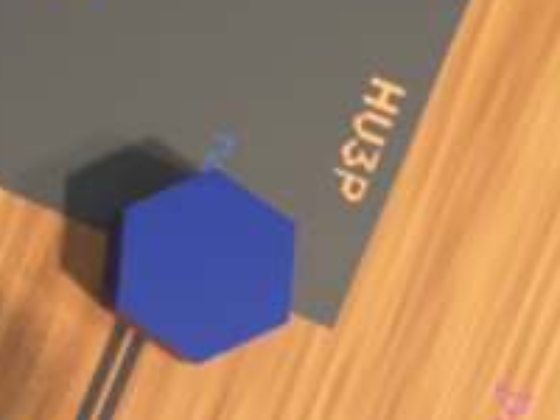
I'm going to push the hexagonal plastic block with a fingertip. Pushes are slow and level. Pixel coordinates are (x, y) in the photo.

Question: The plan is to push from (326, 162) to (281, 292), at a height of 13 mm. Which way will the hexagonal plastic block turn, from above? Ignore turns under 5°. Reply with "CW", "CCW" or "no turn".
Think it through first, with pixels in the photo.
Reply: In the photo, it goes mostly down.
The center of mass is at (196, 266). Projected to the push's height, it's at (201, 266).
The push's line passes right of the center of mass.
Pushing down, right of the center of mass, turns it clockwise.
Answer: CW
